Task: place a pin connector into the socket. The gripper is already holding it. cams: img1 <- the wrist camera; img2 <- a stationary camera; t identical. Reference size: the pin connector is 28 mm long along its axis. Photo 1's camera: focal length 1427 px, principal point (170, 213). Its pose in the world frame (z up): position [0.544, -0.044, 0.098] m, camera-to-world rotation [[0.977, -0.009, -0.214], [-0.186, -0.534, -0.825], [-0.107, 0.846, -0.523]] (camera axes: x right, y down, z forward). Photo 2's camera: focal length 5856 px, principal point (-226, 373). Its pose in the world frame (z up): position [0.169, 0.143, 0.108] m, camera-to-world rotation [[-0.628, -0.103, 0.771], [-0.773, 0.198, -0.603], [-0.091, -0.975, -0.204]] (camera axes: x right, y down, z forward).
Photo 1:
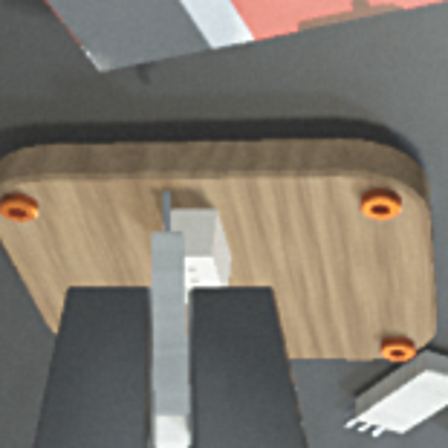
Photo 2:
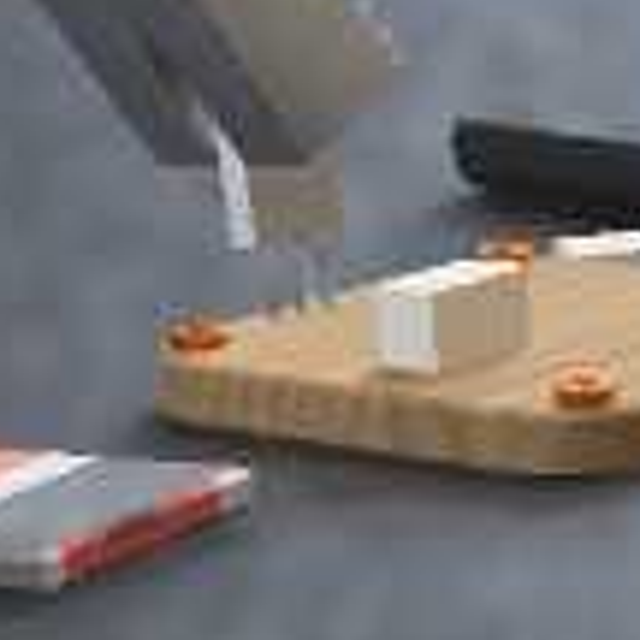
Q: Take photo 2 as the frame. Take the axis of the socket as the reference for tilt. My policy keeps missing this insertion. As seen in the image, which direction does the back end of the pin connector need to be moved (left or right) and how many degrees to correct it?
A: Right, 5 degrees
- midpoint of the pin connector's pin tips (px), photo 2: (301, 313)
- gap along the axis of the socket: 0.2 mm
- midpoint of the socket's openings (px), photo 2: (451, 275)
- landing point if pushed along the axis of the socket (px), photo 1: (167, 205)
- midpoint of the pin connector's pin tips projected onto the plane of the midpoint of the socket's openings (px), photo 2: (301, 316)
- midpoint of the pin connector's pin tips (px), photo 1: (166, 206)
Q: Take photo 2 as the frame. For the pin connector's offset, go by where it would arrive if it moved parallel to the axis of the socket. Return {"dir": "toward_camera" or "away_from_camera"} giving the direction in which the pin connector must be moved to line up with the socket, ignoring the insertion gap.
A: {"dir": "away_from_camera"}
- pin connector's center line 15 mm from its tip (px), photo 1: (169, 324)
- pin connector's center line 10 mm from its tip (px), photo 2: (282, 191)
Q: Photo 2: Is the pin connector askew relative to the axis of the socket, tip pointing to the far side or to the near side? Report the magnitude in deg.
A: 6° to the near side
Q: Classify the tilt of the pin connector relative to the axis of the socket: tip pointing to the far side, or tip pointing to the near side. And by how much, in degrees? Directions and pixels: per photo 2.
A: 6° to the near side
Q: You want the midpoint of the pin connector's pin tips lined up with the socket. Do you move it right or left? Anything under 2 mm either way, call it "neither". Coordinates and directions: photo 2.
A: right
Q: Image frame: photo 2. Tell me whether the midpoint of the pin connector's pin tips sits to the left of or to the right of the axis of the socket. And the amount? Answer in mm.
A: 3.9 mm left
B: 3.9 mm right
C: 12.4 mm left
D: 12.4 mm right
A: C
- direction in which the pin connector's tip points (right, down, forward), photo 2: [0.16, 0.98, 0.10]
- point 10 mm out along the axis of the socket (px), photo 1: (186, 353)
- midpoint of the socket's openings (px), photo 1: (194, 281)
